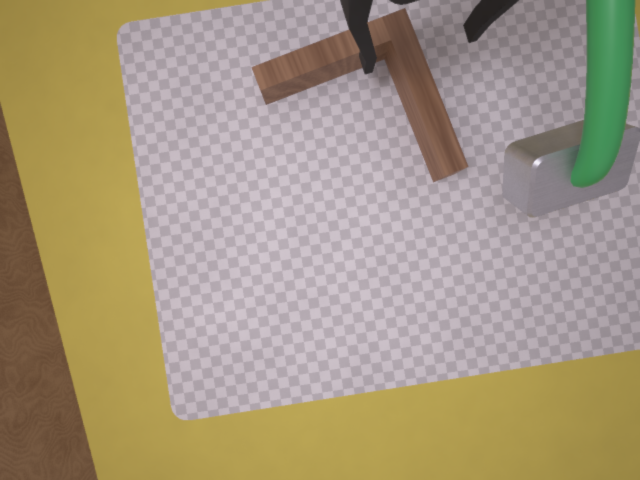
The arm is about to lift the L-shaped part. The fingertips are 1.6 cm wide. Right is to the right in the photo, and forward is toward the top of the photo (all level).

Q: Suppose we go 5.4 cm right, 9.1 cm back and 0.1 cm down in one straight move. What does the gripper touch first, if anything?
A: Nothing
